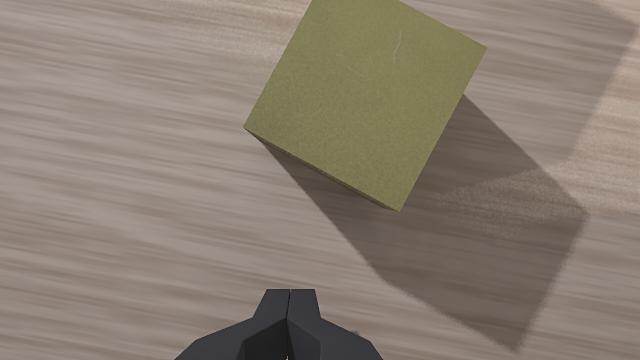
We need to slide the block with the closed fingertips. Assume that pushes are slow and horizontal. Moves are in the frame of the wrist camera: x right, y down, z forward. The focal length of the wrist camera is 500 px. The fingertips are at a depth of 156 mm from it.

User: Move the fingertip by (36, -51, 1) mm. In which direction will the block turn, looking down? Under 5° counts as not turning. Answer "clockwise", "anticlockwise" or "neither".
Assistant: anticlockwise
